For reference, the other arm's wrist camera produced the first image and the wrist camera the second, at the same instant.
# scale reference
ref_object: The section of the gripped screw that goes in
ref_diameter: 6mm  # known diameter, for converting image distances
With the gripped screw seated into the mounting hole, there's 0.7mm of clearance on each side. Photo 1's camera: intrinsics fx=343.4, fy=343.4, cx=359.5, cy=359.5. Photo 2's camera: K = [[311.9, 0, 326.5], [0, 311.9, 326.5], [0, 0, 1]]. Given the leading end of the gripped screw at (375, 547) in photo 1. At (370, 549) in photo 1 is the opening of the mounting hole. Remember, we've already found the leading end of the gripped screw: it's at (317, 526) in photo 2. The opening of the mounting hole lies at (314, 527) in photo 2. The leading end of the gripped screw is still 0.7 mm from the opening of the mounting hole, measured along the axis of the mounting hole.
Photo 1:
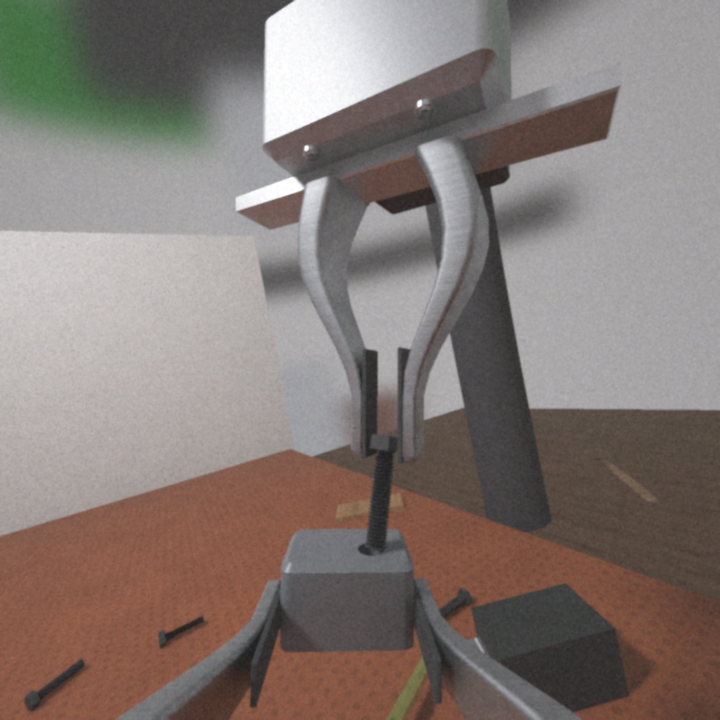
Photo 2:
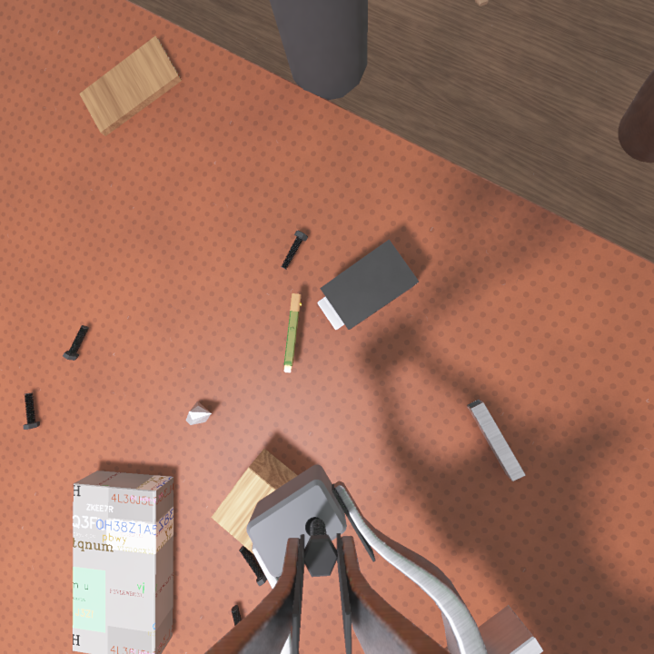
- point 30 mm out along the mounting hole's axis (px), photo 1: (371, 439)
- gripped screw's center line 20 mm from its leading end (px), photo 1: (383, 472)
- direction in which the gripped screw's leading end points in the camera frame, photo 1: [-0.12, 0.97, -0.21]
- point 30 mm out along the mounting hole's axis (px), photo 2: (313, 580)
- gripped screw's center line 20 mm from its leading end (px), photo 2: (319, 545)
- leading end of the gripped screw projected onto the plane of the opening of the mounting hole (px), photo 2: (317, 526)
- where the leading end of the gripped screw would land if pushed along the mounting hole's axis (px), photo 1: (375, 549)
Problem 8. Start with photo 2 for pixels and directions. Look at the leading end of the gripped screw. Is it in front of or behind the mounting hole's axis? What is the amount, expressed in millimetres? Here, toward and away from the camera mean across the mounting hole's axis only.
0 mm
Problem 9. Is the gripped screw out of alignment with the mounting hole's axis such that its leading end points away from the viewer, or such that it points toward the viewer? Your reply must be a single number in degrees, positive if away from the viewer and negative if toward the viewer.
11.0
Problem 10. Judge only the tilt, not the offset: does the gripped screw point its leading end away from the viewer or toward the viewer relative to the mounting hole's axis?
away
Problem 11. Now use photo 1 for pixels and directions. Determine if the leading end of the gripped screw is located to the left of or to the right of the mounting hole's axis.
right
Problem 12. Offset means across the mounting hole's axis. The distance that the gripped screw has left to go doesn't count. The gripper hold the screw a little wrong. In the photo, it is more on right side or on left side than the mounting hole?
Right side
